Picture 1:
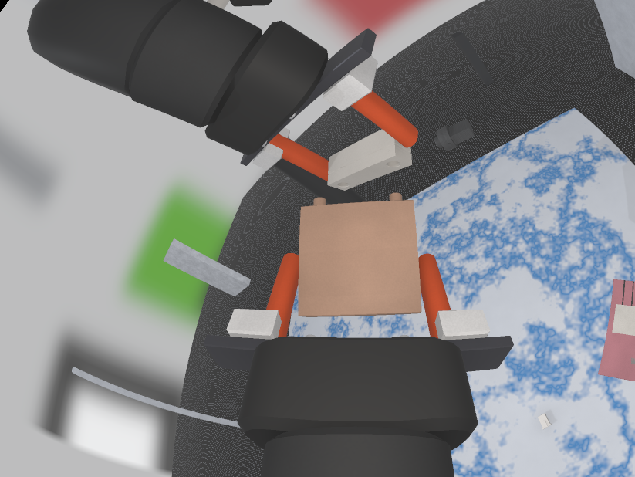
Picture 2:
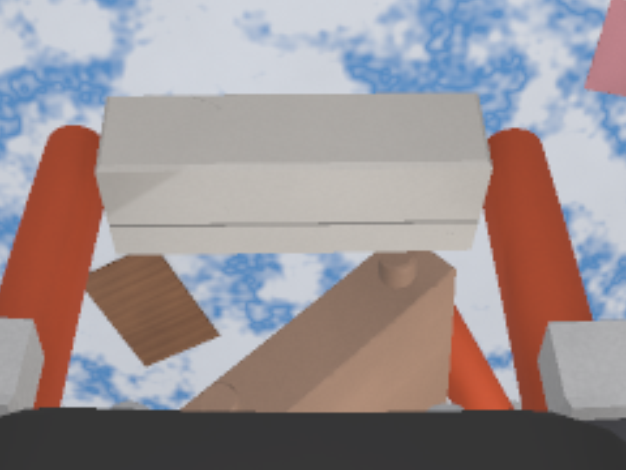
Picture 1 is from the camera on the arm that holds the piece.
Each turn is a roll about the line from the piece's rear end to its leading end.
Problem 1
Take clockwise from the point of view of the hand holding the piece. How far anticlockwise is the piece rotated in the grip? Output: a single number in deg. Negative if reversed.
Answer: 5
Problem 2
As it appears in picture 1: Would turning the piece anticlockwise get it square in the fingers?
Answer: No
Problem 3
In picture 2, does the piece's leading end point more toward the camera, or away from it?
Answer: Toward
